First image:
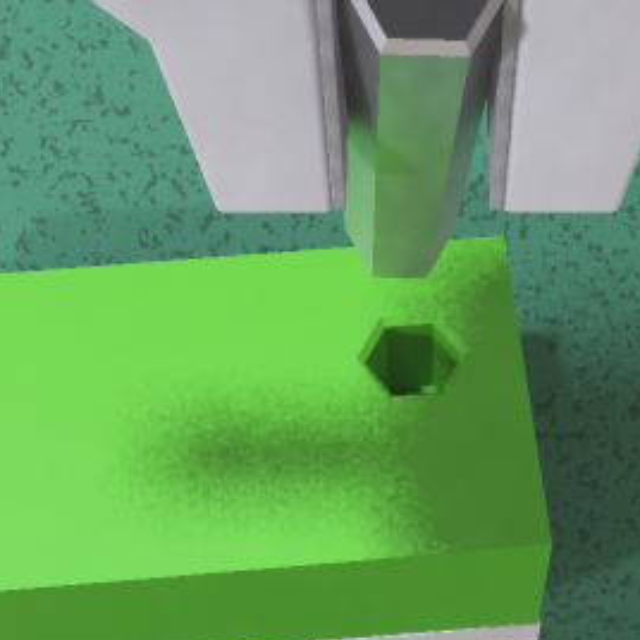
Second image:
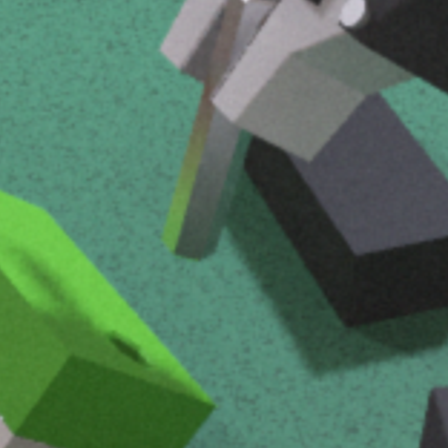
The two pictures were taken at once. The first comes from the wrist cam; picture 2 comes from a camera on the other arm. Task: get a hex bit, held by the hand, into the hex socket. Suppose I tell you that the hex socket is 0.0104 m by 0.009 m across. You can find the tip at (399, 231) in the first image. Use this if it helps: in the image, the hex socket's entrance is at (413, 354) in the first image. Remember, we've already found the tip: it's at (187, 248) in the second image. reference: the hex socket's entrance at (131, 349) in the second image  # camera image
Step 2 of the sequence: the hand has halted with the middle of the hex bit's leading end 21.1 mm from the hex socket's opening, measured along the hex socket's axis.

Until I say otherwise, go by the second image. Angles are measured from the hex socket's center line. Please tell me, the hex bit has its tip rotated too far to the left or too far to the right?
Too far to the right.
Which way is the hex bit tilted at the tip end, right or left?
Right
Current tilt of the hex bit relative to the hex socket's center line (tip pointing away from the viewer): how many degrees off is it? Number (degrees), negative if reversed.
+20
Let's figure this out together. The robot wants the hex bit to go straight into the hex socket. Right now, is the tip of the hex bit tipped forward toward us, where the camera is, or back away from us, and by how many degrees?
Back away from us, 20 degrees.
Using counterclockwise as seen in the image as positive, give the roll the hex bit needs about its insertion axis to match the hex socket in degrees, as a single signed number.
5
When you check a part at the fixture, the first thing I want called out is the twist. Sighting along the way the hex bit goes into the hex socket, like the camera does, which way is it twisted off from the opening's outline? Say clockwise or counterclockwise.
clockwise
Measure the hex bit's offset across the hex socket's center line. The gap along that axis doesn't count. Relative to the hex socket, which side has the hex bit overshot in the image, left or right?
Left
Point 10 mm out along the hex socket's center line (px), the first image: (412, 291)
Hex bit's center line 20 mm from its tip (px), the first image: (407, 154)
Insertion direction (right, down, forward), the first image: [0.00, 0.42, 0.91]
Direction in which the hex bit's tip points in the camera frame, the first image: [-0.04, -0.02, 1.00]
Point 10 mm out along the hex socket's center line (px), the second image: (163, 305)
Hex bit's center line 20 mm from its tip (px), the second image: (216, 148)
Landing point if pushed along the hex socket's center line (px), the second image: (119, 342)
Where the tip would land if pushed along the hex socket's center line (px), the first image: (402, 373)
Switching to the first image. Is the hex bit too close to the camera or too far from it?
Too close
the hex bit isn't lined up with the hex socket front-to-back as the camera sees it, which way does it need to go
back, away from the camera
